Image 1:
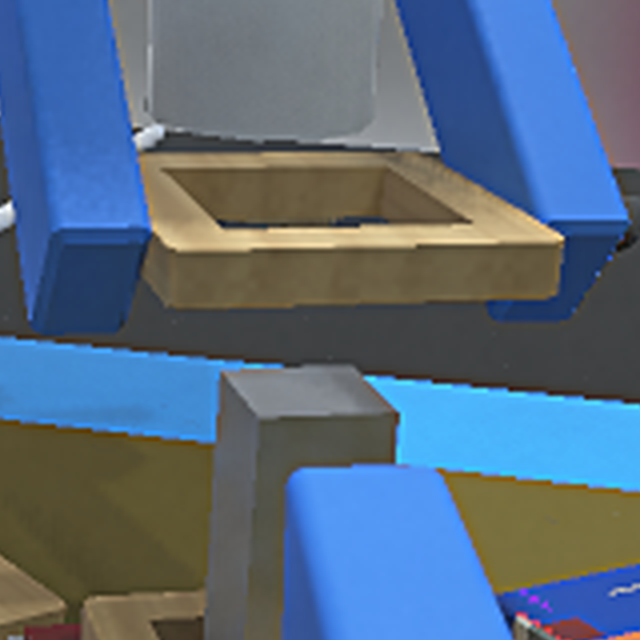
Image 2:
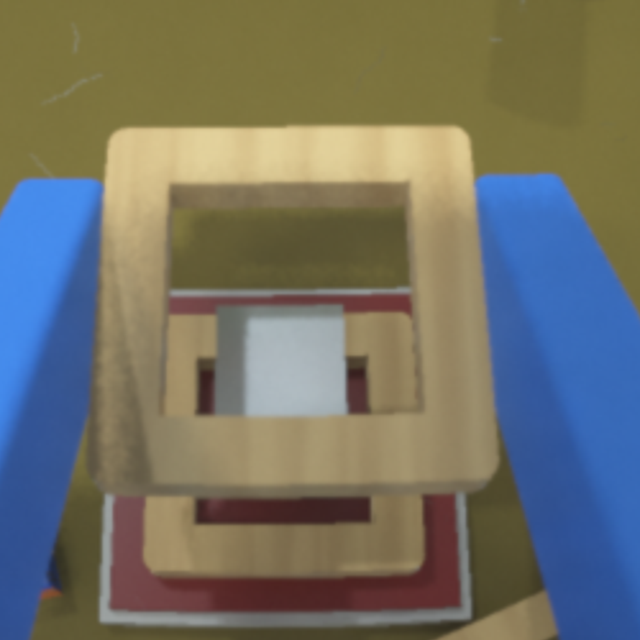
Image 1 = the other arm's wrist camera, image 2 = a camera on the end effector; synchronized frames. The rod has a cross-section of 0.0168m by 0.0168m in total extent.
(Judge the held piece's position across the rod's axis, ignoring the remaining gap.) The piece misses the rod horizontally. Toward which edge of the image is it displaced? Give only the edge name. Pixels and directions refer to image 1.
left
